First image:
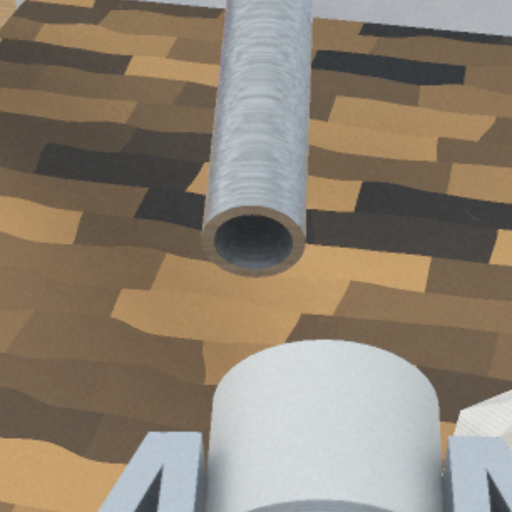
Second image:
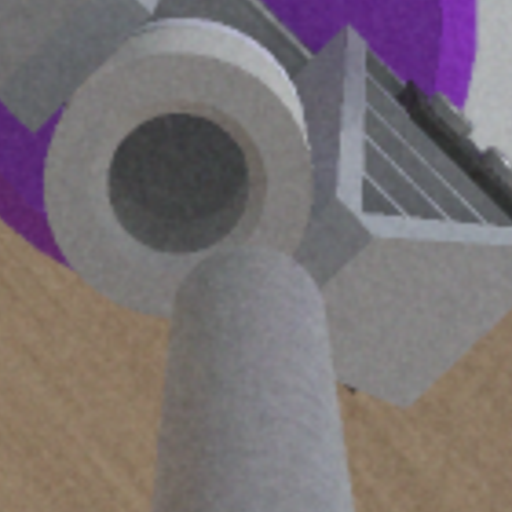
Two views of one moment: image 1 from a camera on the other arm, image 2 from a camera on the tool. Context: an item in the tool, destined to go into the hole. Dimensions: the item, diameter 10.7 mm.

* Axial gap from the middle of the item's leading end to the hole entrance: 21.3 mm
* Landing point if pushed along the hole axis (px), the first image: (241, 411)
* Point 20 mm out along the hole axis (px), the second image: (172, 238)
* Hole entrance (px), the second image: (178, 186)
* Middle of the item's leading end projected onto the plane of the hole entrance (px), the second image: (246, 258)
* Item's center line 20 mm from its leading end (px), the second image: (249, 393)
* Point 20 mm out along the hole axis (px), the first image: (327, 250)
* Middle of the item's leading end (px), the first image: (253, 242)
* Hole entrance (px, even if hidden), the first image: (325, 411)
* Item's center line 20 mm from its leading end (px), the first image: (262, 114)
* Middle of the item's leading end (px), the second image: (248, 321)
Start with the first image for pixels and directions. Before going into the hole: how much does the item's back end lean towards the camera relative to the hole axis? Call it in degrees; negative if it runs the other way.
0
